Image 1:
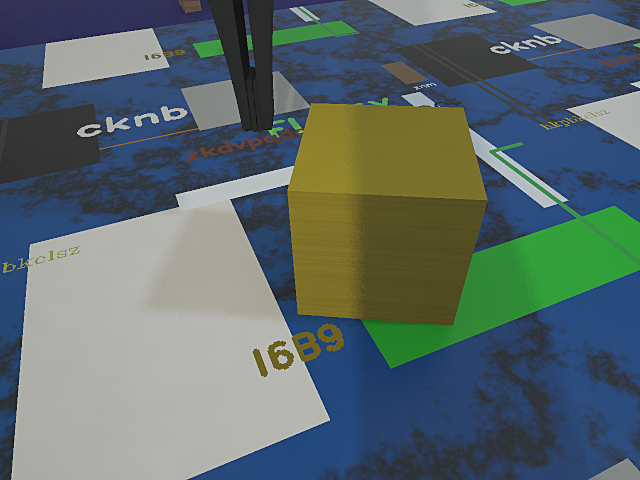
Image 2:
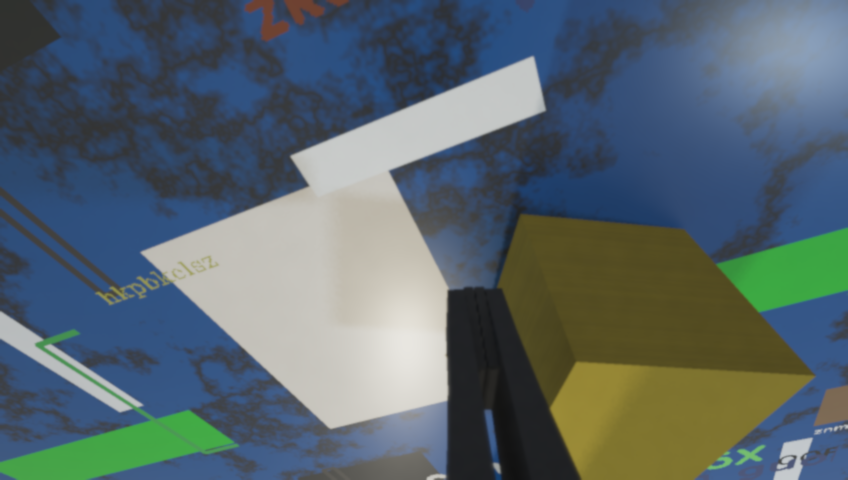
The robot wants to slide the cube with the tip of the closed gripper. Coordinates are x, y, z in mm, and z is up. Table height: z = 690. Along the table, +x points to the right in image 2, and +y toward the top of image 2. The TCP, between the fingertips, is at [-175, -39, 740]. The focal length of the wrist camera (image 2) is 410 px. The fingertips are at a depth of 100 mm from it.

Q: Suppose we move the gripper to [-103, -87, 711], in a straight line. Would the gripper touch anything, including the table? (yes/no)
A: yes

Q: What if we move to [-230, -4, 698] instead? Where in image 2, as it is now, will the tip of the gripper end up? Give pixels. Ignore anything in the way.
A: [260, 108]

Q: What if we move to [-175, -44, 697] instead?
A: [455, 225]

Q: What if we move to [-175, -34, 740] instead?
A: [472, 295]

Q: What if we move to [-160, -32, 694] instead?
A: [504, 188]
